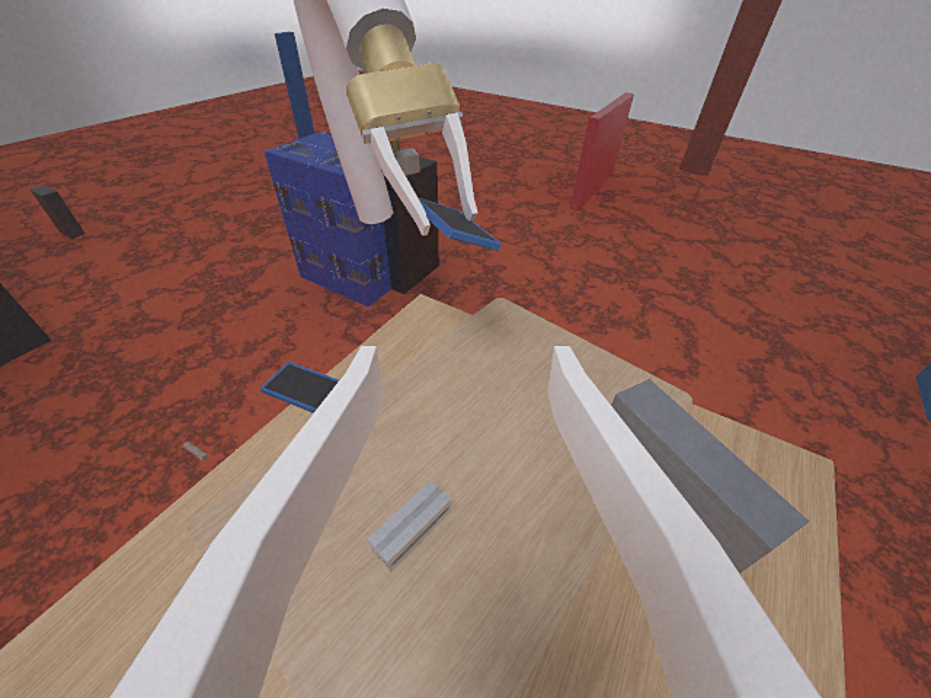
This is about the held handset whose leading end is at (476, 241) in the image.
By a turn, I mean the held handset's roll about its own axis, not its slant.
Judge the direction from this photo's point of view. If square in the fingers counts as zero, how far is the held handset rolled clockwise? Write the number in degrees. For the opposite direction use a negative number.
28
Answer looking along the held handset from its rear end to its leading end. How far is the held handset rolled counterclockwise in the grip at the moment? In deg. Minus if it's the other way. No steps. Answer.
28
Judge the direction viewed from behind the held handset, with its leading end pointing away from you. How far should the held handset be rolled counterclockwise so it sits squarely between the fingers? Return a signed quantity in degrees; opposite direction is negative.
-28
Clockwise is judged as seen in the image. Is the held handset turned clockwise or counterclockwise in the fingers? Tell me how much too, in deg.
Clockwise, 28°
